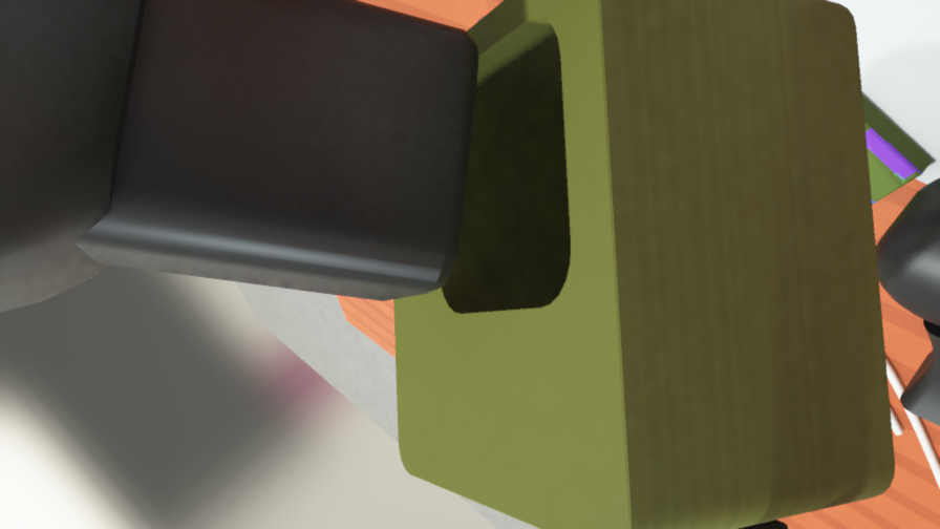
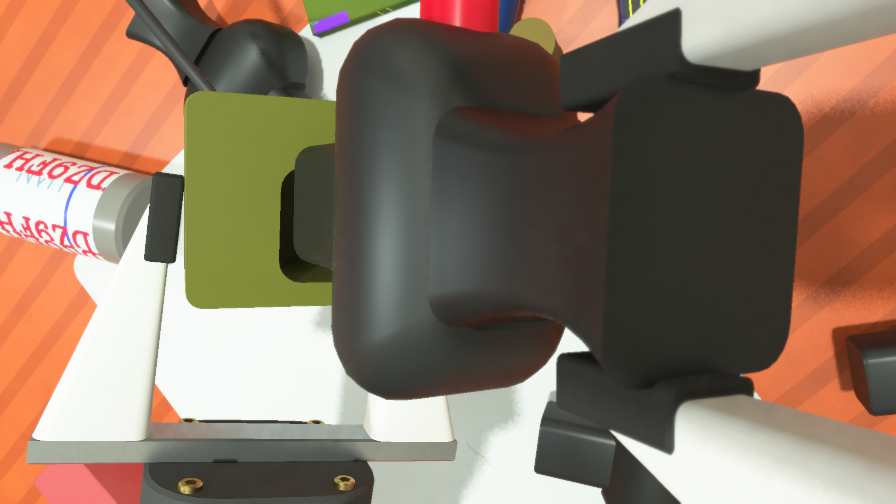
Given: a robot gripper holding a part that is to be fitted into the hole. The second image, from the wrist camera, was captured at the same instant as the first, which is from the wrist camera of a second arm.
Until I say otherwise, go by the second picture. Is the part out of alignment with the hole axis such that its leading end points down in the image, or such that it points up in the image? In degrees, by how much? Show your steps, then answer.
Leading end at [347, 205]
50 mm back along its center line: [471, 215]
If it were straight, that would be at [422, 250]
The difference has a component of 30.7 px up in the image
At about 6.56 px/mm, that's 30.7 / 6.56 = 4.7 mm
Its back end leans asin(4.7 / 50) = 5° that way, so its leading end points down in the image
Answer: down, 5°

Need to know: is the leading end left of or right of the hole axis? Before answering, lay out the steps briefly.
Leading end at [347, 205], hole at [338, 226]
Gap along the axis ≈ 4.2 mm
Pushed straight in, it lands at [343, 202]
Its miss has a component of 5.5 px right
Scale that way ≈ 4.52 px/mm
Offset = 5.5 / 4.52 = 1.2 mm
Answer: right

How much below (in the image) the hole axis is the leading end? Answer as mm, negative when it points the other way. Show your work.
Leading end at [347, 205], hole at [338, 226]
Gap along the axis ≈ 4.2 mm
Pushed straight in, it lands at [343, 202]
Its miss has a component of 23.3 px up in the image
Scale that way ≈ 4.52 px/mm
Offset = 23.3 / 4.52 = 5.2 mm
Answer: -5.2

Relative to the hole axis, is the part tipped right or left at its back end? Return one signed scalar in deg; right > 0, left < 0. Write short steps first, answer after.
Leading end at [347, 205]
50 mm back along its center line: [471, 215]
If it were straight, that would be at [422, 250]
The difference has a component of 51.4 px right
At about 6.26 px/mm, that's 51.4 / 6.26 = 8.2 mm
Its back end leans asin(8.2 / 50) = 9° that way, so its leading end points left
Answer: 9
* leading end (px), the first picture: [428, 179]
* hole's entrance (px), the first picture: [490, 179]
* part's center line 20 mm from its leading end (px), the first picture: [218, 138]
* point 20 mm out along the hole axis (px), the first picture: [281, 166]
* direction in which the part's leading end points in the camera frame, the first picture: [0.93, 0.15, 0.34]
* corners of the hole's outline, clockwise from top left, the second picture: [281, 166], [396, 171], [390, 281], [278, 283]
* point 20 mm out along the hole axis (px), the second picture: [360, 242]
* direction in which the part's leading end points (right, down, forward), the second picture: [-0.50, -0.09, 0.86]
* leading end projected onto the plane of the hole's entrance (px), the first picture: [466, 181]

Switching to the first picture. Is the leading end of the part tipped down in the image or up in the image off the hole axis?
down

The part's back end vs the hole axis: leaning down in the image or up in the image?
up

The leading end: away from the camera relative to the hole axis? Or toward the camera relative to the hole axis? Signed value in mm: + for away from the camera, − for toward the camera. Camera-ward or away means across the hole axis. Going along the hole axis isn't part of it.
5.3

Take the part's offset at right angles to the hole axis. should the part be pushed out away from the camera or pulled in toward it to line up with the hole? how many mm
pulled in toward the camera, 5.3 mm
